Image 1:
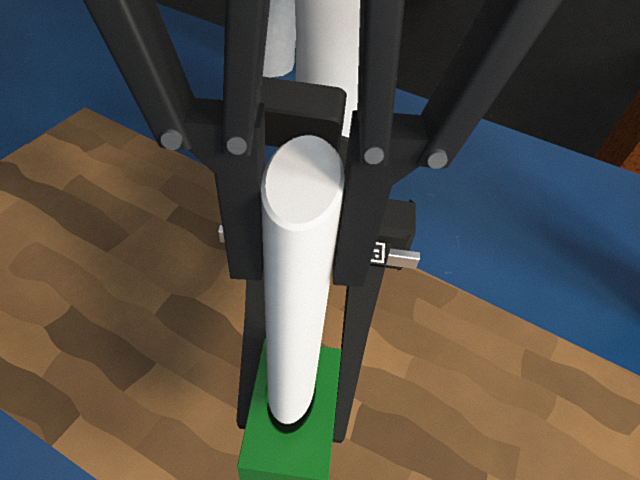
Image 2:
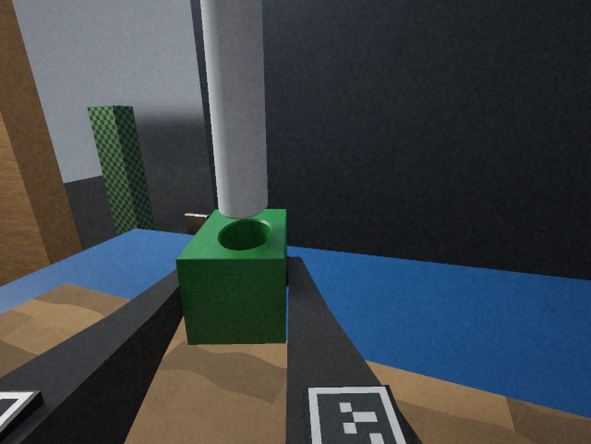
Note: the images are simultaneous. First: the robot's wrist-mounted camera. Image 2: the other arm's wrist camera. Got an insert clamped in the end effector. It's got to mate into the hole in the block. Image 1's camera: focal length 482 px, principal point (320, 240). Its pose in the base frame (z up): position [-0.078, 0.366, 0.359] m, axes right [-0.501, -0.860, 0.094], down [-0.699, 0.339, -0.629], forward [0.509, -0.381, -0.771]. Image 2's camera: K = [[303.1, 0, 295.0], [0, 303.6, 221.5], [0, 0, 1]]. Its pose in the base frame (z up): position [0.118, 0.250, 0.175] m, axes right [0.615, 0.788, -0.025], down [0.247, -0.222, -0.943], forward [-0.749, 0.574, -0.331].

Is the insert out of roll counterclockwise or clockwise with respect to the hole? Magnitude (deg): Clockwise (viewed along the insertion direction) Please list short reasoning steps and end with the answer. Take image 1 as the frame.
Across its tip, its midline runs from (271, 382) to (311, 388)
Matched to the hole, that would run from (271, 382) to (311, 388)
So it's rolled about 0°
Final answer: 0 degrees
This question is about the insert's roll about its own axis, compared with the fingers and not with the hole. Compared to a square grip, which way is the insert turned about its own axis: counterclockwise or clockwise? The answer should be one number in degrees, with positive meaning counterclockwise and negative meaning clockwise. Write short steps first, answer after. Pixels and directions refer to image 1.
Across its tip, its midline runs from (271, 382) to (311, 388)
Square in the fingers, that would run from (271, 384) to (311, 386)
So it's rolled about 5° clockwise
Final answer: -5
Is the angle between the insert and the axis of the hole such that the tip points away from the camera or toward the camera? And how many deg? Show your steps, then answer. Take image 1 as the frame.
If it were straight, the insert would be seen about 23° from end-on
It's seen about 23° from end-on
Its tail end leans 23 - 23 = 0°
Final answer: 0 degrees
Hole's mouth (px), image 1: (290, 392)
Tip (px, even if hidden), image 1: (291, 385)
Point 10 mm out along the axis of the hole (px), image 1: (291, 384)
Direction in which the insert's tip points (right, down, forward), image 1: [-0.07, 0.64, 0.76]
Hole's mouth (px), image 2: (246, 232)
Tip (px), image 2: (244, 207)
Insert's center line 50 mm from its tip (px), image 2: (237, 88)
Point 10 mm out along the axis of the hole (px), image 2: (244, 212)
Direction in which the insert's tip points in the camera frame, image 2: [0.00, 0.94, 0.34]
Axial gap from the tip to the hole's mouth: 11.9 mm
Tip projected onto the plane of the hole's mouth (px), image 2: (245, 231)
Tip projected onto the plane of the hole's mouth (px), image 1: (290, 395)
